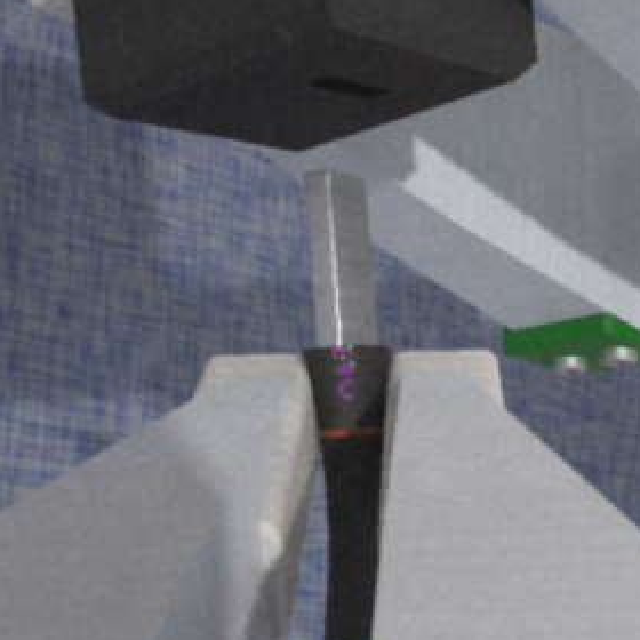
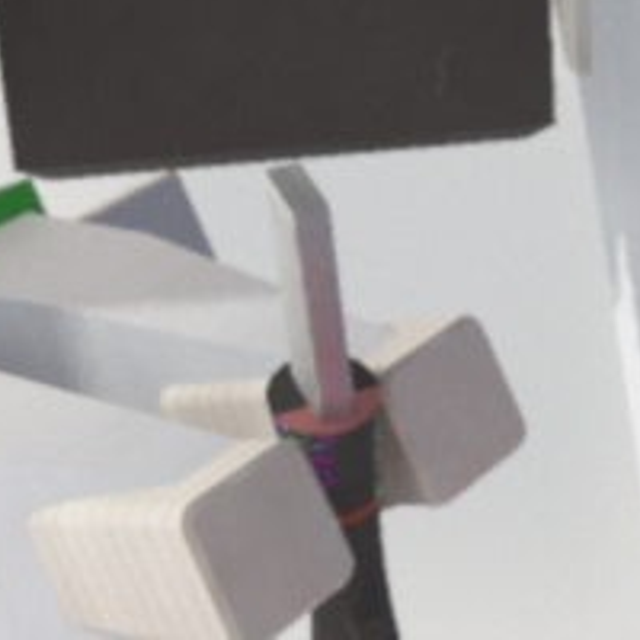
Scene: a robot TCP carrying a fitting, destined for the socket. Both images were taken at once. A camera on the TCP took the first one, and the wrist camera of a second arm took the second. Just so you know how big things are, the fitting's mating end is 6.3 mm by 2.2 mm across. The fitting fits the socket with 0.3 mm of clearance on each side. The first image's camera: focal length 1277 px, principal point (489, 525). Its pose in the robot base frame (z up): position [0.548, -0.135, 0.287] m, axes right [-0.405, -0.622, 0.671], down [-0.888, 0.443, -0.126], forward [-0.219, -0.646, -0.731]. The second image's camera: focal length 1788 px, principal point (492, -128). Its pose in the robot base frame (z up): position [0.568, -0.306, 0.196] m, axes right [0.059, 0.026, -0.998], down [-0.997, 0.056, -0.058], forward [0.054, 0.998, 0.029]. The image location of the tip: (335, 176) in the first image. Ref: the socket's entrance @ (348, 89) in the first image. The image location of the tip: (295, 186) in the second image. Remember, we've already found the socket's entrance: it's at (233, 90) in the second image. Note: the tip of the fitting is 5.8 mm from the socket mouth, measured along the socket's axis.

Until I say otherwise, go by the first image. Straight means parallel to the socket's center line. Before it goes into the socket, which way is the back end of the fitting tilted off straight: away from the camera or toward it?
The back end is tilted 2° away from the camera.
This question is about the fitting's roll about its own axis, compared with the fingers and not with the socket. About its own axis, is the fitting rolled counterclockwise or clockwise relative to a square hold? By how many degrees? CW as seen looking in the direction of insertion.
Counterclockwise, 24°
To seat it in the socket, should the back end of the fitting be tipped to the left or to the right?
right
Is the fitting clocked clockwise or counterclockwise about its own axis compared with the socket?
Clockwise
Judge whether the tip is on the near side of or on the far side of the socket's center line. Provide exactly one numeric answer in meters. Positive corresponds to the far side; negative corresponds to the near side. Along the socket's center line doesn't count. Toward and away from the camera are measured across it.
0.003
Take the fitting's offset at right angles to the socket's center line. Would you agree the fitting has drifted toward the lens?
No
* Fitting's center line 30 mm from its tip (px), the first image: (362, 557)
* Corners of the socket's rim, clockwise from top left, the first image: (302, 86), (328, 76), (391, 93), (366, 102)
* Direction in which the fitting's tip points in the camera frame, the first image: [-0.06, -1.00, -0.07]
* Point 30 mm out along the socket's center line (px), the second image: (278, 541)
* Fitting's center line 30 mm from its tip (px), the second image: (353, 622)
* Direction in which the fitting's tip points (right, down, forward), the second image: [-0.09, -0.95, -0.30]
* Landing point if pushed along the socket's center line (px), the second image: (287, 91)
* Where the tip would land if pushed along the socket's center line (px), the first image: (328, 101)
